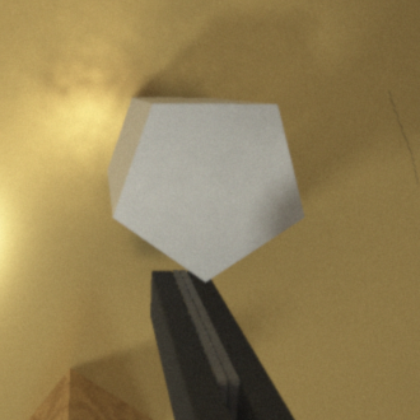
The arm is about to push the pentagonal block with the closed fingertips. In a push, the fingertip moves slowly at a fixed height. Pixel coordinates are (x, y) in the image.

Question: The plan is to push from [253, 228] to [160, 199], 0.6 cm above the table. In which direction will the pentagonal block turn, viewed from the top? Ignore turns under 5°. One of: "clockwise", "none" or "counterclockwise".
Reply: clockwise
